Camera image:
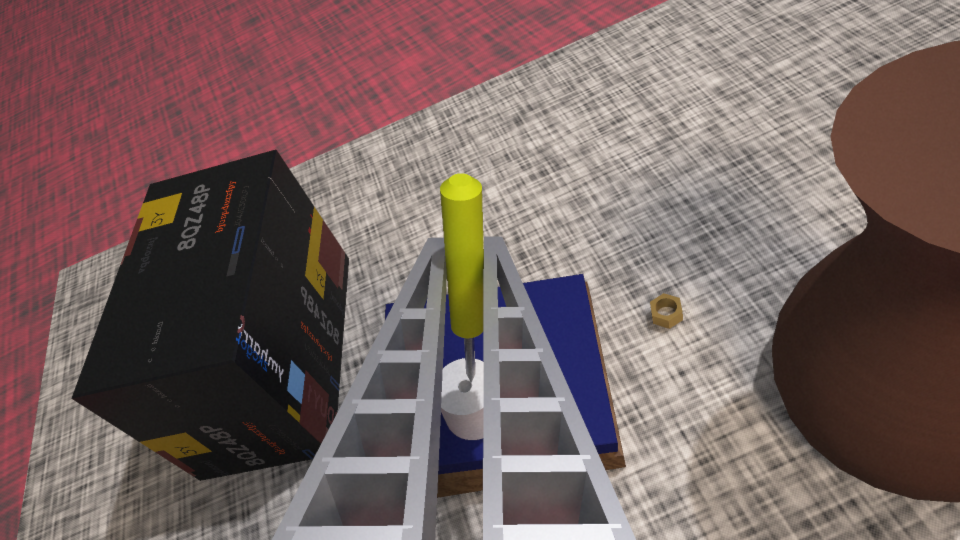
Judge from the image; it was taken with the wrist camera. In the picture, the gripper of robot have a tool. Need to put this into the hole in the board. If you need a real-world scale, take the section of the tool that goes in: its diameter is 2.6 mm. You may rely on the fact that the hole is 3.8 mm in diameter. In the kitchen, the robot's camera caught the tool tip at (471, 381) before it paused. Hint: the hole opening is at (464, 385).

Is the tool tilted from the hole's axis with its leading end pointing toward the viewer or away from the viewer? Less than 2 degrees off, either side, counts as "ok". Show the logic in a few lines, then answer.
If it were straight, the tool would be seen about 32° from end-on
It's seen about 37° from end-on
Its tail end leans 37 - 32 = 5° away from the viewer, so its leading end points toward the viewer
Answer: toward
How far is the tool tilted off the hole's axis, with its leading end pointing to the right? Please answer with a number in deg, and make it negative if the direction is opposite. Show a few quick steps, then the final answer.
Leading end at (471, 381)
50 mm back along its center line: (463, 242)
If it were straight, that would be at (428, 266)
The difference has a component of 41.6 px to the right
At about 4.58 px/mm, that's 41.6 / 4.58 = 9.1 mm
Its tail end leans asin(9.1 / 50) = 10° that way, so its leading end points to the left
Answer: -10
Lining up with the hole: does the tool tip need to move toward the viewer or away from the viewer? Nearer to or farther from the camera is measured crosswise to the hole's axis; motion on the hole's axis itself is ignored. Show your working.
Leading end at (471, 381), hole at (464, 385)
Gap along the axis ≈ 3.8 mm
Pushed straight in, it lands at (473, 388)
Its miss has a component of 6.1 px toward the viewer
Scale that way ≈ 3.12 px/mm
Offset = 6.1 / 3.12 = 2.0 mm
Answer: away
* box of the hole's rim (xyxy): [458, 379, 471, 391]
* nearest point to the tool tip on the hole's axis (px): (462, 378)
